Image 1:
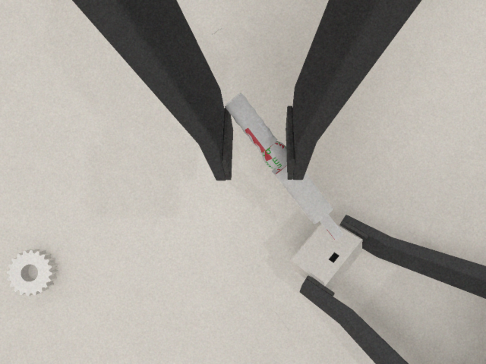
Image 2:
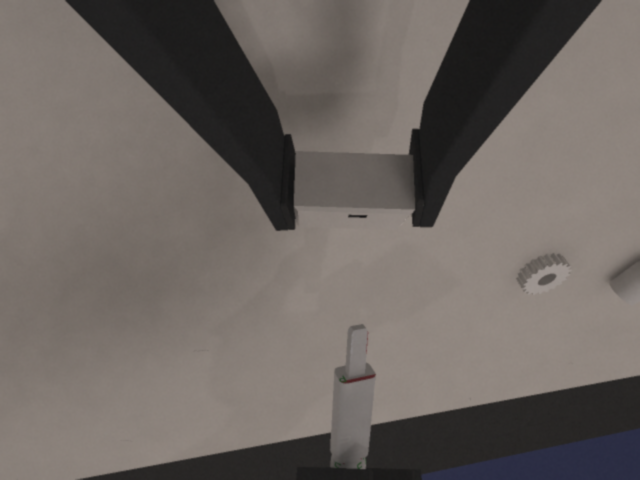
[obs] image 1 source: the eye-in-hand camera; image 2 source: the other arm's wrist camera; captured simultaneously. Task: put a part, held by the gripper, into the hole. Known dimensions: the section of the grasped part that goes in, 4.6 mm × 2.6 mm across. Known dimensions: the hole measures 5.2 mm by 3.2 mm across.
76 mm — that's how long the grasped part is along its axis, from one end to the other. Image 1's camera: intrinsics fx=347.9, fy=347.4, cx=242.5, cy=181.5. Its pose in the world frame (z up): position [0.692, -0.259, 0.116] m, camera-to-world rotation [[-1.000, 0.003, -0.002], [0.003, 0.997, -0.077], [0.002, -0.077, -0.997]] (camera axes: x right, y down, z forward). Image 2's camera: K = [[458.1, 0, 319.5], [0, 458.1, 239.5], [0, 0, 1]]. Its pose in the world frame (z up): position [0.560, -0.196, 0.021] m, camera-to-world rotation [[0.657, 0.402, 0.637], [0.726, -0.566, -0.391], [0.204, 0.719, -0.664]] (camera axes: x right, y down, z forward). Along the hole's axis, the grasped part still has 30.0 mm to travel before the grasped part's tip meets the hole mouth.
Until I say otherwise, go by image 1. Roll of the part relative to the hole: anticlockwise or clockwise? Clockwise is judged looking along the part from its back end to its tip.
Clockwise
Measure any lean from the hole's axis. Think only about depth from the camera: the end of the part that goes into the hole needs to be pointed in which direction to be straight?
Away from the camera
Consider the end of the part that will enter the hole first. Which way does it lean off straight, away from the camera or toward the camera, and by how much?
Toward the camera, 24°
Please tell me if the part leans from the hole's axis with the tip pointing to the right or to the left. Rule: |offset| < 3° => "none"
Right
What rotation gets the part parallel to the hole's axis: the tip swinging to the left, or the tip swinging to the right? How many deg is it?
Left, 25°
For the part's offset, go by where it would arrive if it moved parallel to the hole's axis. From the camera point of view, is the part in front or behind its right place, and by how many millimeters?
In front, 3.2 mm
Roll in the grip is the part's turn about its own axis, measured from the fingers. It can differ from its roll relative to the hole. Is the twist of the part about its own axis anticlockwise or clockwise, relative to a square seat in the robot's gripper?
Anticlockwise
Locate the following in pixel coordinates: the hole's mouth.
(333, 257)
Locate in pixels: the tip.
(338, 236)
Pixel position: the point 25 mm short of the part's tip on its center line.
(307, 196)
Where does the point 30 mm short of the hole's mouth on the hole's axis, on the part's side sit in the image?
(330, 231)
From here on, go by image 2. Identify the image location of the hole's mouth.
(357, 216)
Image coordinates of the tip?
(358, 327)
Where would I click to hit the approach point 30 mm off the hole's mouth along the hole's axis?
(356, 326)
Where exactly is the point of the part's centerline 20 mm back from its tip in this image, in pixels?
(353, 388)
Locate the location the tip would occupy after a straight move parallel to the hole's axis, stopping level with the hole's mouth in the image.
(359, 212)
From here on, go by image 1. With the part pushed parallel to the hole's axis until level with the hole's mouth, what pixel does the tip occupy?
(341, 262)
